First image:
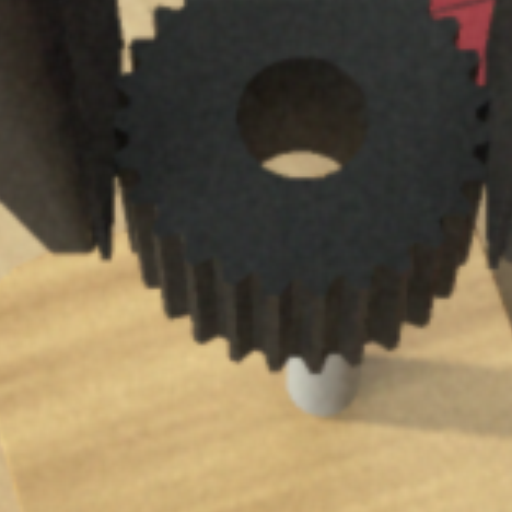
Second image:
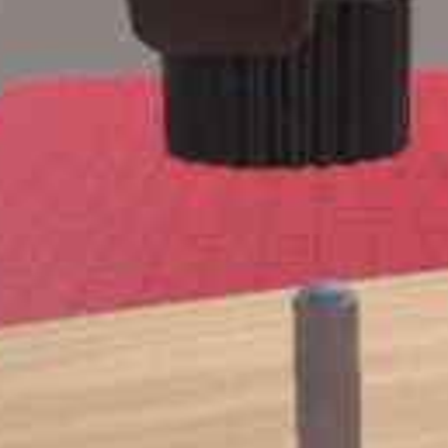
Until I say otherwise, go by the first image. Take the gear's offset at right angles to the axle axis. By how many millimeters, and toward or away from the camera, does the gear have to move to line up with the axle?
5.1 mm away from the camera.

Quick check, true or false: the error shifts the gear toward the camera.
True

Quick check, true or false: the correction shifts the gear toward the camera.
False

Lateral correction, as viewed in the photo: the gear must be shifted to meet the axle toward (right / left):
Right

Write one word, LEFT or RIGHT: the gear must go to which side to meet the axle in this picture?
RIGHT

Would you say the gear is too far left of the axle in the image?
Yes
